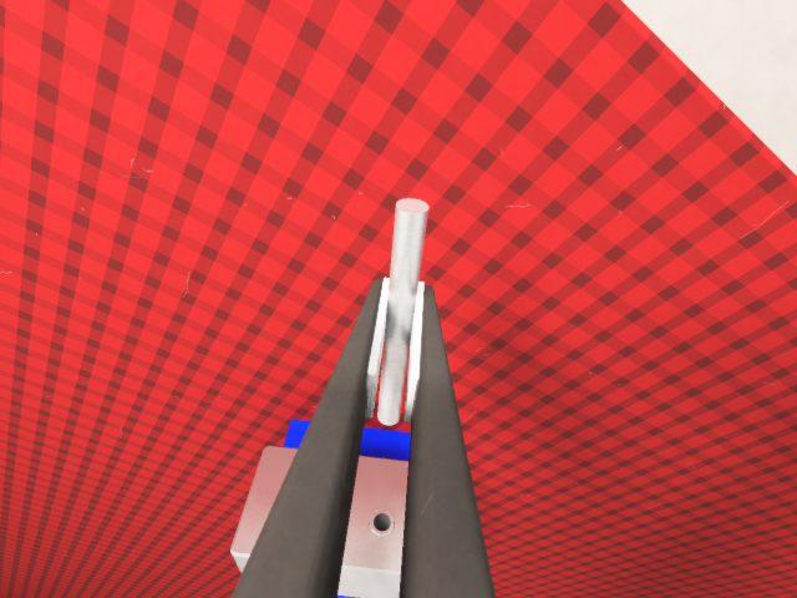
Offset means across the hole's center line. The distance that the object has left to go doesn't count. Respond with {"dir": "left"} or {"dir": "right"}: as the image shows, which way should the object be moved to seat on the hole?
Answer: {"dir": "right"}
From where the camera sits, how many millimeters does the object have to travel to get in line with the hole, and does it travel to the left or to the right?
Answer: 2 mm, to the right
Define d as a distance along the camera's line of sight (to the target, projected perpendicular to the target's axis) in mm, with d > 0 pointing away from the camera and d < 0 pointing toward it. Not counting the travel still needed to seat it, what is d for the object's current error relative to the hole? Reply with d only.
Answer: 1
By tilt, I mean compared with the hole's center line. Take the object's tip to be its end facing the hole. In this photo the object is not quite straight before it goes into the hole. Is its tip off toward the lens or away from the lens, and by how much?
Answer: Toward the lens, 5°
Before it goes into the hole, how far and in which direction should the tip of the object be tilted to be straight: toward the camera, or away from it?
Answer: 5° away from the camera
